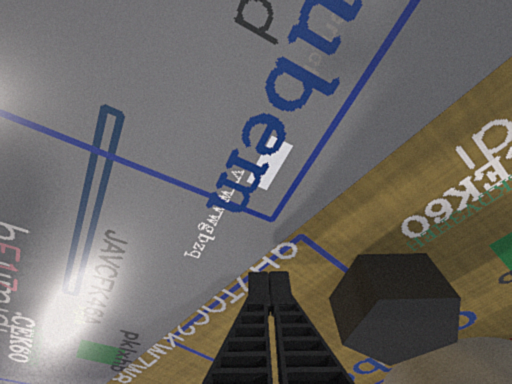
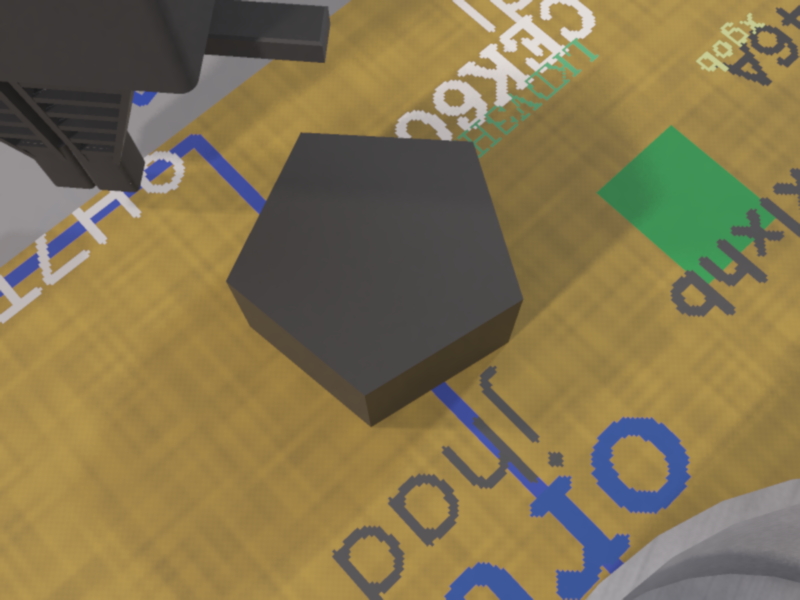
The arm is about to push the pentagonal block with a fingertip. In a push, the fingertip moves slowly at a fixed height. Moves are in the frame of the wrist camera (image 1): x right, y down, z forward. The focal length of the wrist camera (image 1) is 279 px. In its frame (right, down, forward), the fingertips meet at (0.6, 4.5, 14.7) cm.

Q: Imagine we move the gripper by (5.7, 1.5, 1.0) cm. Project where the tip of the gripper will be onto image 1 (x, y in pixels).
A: (367, 297)

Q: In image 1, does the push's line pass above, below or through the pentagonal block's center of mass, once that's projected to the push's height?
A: Through it

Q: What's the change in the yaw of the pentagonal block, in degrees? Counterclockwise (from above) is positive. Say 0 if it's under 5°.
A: 0
